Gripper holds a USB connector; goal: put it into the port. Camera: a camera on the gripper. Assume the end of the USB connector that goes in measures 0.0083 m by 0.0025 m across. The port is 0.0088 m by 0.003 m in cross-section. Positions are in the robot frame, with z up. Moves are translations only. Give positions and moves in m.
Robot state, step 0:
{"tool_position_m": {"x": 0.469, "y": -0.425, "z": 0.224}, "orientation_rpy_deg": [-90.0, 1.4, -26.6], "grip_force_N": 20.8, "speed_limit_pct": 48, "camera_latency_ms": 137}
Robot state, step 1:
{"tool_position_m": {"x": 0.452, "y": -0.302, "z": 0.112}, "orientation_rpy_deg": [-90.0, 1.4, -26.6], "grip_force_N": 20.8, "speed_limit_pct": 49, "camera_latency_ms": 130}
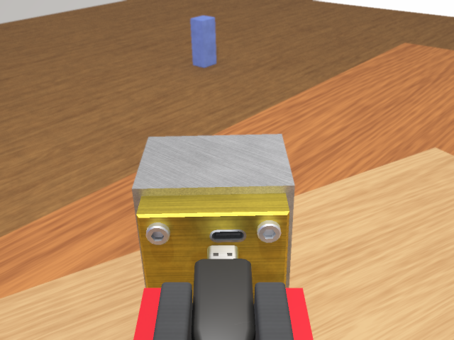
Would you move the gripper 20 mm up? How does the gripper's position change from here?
{"x": 0.000, "y": 0.000, "z": 0.020}
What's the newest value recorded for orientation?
[-90.0, 1.4, -26.6]
